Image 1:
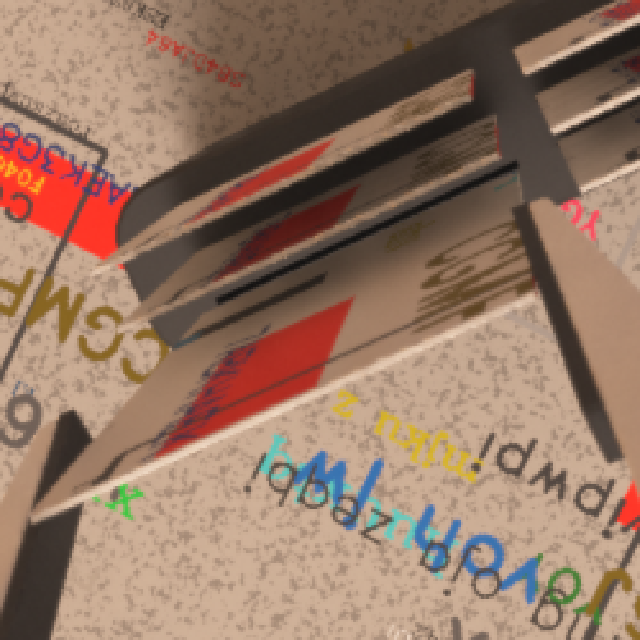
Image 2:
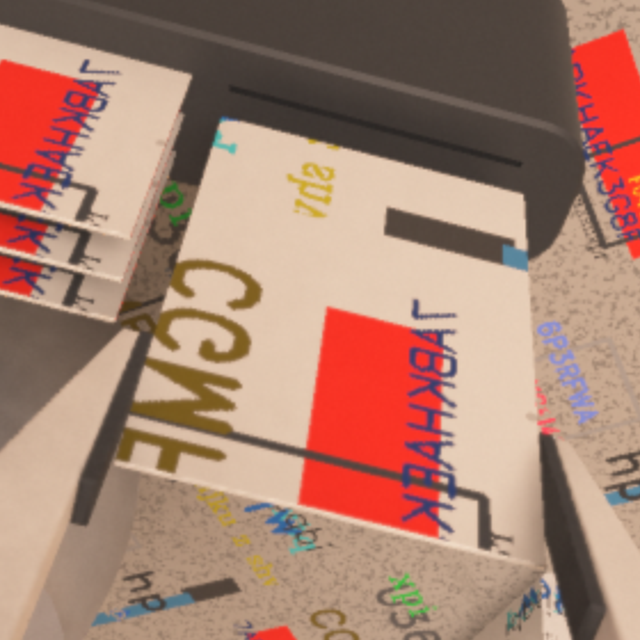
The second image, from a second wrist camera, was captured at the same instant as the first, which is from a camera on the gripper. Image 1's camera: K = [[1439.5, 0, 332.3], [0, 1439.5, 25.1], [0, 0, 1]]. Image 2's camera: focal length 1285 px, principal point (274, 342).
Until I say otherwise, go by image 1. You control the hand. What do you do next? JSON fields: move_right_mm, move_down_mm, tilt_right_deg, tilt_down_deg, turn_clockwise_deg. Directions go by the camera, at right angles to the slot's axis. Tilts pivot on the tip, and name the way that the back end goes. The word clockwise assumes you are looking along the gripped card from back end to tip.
{"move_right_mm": 0.1, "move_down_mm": -0.1, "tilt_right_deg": 0, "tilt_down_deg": 0, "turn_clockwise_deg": 0}
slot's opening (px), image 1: (365, 233)
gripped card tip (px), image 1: (358, 245)
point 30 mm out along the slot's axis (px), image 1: (348, 269)
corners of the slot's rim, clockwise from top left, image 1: (220, 295), (510, 162), (513, 169), (223, 303)
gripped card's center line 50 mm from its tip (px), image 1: (321, 321)
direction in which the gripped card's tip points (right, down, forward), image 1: [0.11, -0.03, 0.99]
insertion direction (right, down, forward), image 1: [0.10, -0.03, 0.99]
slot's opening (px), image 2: (376, 126)
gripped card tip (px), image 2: (373, 157)
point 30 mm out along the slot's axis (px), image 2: (364, 217)
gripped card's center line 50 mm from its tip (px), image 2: (352, 334)
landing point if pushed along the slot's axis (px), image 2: (376, 127)
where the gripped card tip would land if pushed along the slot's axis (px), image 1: (364, 233)
